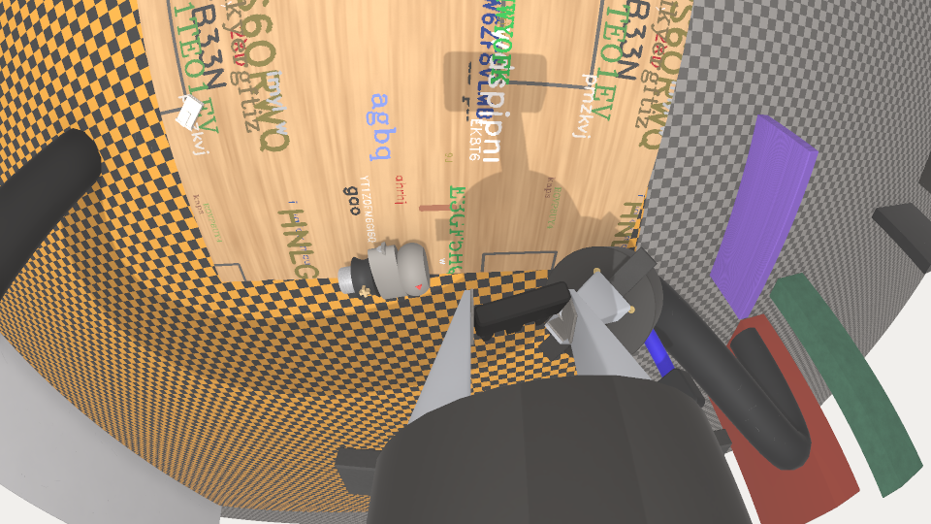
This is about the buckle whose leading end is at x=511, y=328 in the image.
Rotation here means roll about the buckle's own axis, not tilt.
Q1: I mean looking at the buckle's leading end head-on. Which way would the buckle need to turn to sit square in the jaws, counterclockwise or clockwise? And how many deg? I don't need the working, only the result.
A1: 16° counterclockwise
